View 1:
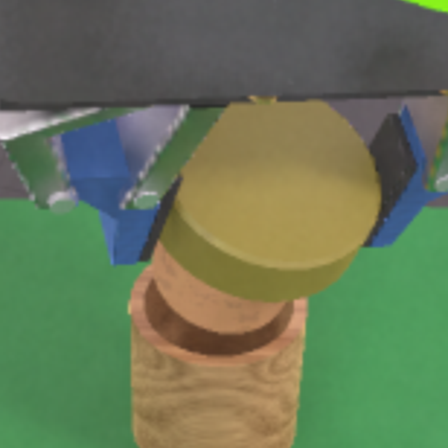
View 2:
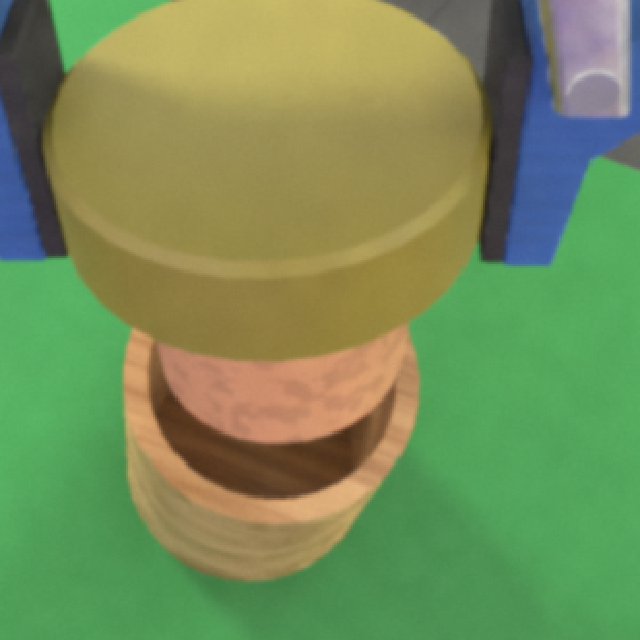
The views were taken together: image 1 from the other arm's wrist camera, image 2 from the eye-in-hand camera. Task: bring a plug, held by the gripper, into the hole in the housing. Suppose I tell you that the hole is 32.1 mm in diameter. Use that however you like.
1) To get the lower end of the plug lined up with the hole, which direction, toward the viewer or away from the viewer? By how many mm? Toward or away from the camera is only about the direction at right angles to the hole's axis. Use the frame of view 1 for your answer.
away, 0.9 mm
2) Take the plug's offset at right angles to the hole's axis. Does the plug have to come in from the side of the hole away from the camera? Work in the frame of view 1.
No
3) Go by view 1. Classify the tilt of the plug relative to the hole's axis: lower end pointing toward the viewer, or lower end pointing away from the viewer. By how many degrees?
away, 13 degrees
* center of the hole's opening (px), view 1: [218, 302]
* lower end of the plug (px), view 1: [221, 272]
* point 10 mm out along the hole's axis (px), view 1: [220, 267]
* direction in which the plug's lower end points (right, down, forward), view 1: [-0.23, 0.48, 0.85]
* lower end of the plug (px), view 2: [282, 339]
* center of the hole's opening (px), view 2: [273, 373]
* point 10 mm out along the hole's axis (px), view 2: [282, 345]
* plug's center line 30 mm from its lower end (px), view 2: [271, 155]
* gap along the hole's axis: 9.6 mm
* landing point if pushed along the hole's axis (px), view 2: [274, 366]
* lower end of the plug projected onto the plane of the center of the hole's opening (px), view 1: [219, 305]
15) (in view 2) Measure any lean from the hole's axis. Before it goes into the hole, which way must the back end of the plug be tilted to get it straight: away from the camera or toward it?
The back end must be tilted 15° toward the camera.
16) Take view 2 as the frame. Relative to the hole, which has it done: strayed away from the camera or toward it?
away
